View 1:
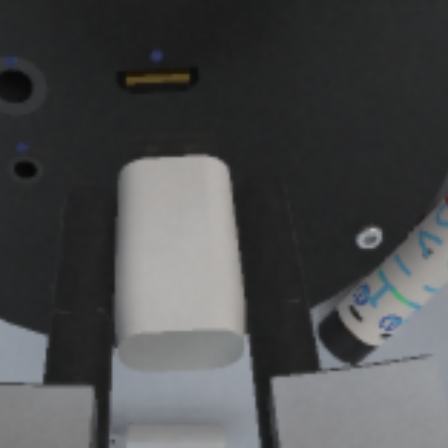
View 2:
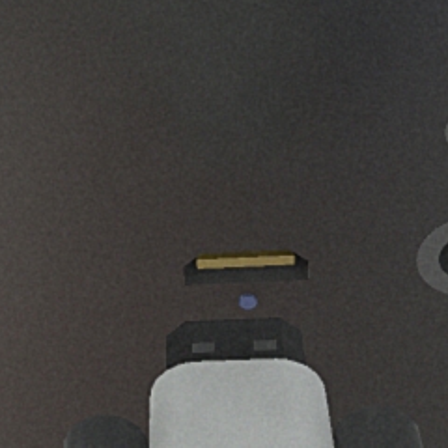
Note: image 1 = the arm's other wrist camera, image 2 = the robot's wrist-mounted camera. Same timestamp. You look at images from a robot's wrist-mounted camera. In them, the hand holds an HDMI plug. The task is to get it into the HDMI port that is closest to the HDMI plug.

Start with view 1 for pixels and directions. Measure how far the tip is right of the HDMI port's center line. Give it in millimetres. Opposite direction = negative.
2
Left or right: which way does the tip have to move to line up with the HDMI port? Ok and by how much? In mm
2 mm left
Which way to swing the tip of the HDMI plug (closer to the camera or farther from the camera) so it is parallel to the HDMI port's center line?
Farther
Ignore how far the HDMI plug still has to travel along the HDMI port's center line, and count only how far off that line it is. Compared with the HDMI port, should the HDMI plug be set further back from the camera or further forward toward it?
Further forward
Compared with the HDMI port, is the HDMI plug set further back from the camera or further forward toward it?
Further back
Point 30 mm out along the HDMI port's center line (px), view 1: (159, 180)
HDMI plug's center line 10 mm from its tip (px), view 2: (238, 406)
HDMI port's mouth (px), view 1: (158, 81)
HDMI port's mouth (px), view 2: (245, 267)
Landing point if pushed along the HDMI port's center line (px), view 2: (227, 241)
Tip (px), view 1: (172, 141)
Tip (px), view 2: (233, 335)
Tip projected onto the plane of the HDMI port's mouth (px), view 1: (170, 100)
